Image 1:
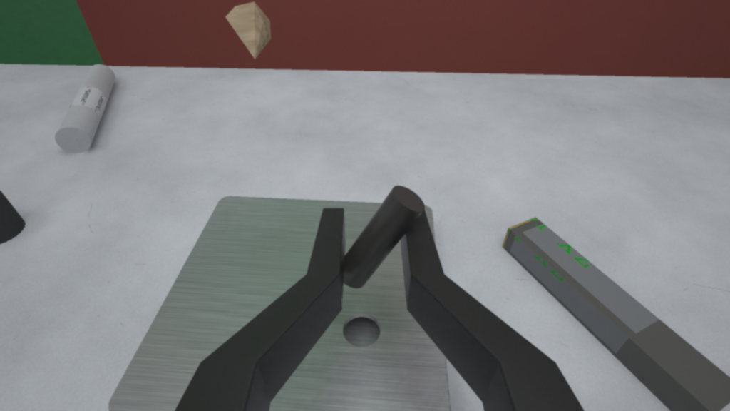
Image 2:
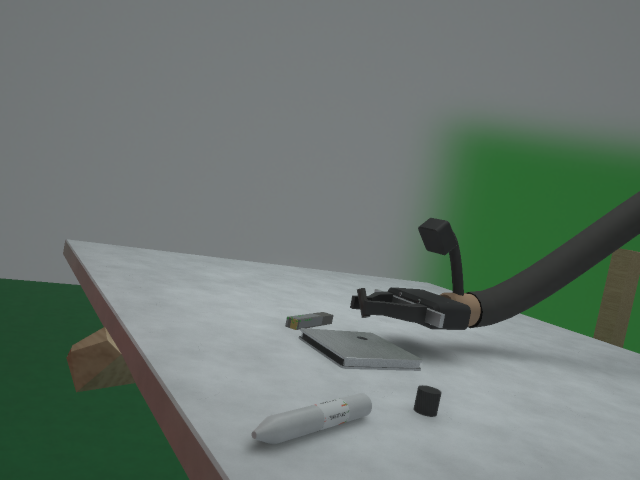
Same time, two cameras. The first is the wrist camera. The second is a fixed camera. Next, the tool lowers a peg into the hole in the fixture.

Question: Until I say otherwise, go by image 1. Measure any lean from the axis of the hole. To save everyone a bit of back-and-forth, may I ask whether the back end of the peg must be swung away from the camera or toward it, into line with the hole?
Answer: Toward
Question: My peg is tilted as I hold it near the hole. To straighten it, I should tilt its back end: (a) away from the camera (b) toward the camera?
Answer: b
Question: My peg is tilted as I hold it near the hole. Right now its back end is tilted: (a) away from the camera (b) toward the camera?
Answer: a
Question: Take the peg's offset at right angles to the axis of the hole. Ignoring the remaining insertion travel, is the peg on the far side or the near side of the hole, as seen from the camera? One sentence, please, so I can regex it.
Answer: It is on the far side.
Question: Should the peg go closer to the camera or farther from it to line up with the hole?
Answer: Closer
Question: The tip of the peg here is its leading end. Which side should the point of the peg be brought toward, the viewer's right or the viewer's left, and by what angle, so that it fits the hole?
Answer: The viewer's right, 29°
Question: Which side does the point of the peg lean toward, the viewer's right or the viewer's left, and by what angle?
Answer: The viewer's left, 29°
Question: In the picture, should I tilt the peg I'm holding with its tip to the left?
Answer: No
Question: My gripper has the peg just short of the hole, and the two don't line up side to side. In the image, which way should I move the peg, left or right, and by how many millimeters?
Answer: Right, 2.9 mm
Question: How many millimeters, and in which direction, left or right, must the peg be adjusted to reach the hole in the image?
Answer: 2.9 mm, right
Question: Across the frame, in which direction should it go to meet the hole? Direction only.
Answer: right
